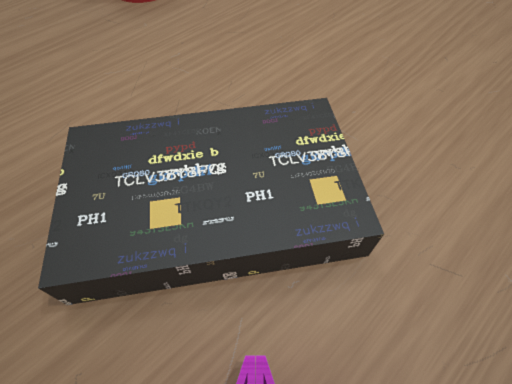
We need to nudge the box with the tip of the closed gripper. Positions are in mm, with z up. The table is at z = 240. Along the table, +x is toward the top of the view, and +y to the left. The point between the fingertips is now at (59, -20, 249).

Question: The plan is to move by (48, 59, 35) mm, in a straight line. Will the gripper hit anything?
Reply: No.

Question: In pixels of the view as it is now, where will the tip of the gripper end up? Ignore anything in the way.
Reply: (103, 219)

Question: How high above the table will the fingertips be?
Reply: 44 mm

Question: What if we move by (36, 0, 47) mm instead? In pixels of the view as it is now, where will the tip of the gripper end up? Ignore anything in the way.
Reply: (255, 235)

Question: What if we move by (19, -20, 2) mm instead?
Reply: (303, 319)
